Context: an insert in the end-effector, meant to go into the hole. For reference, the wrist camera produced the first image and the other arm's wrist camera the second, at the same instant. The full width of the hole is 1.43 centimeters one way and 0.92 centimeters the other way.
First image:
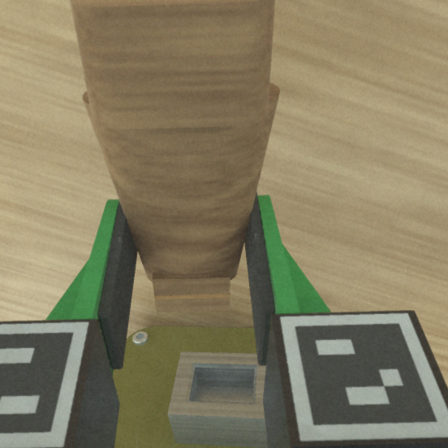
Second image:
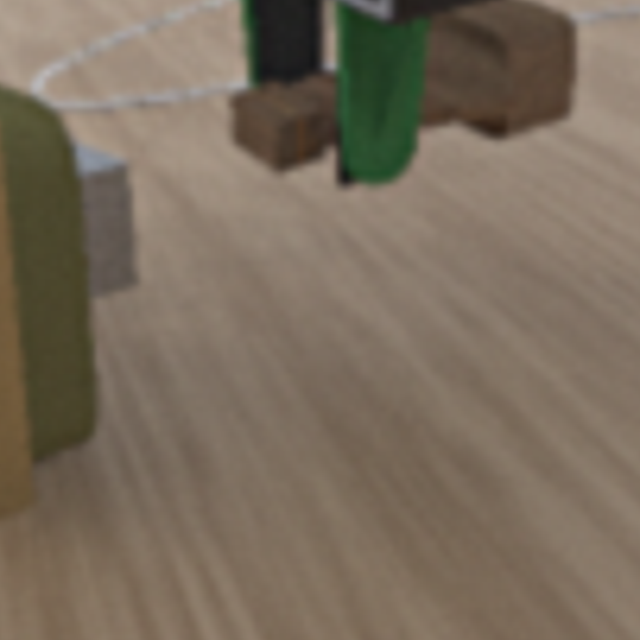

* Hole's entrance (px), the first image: (222, 382)
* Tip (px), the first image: (193, 295)
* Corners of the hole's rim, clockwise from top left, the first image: (194, 365), (254, 367), (252, 401), (188, 398)
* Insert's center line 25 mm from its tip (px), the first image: (186, 187)
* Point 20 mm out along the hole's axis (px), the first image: (212, 322)
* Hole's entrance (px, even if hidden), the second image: (90, 204)
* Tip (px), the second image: (252, 134)
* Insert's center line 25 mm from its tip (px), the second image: (384, 95)
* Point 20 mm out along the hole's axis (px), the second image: (205, 172)
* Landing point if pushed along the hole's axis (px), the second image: (80, 179)
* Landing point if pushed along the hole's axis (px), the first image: (211, 394)
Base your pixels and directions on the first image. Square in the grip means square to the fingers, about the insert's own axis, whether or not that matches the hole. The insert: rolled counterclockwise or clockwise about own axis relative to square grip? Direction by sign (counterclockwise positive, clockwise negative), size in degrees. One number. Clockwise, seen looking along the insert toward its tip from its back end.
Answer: 0
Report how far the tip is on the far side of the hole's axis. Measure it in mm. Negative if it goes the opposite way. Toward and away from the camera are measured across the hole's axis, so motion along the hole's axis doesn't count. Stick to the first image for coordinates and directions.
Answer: -3
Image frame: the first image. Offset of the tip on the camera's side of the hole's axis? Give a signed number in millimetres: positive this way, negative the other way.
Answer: 3
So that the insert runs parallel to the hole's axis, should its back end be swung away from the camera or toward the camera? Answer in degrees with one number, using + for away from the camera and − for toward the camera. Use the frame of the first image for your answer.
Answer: 5
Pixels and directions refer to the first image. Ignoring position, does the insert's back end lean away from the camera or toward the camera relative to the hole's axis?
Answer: Toward
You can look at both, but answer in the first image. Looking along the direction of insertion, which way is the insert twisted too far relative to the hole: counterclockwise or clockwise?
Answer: counterclockwise
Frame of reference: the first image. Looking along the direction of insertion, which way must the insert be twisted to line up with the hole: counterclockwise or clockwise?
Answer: clockwise
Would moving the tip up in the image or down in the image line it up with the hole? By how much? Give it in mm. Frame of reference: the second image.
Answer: Down, 4 mm
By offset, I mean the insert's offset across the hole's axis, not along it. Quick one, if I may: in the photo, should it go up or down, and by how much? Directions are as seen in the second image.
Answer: Down, 4 mm
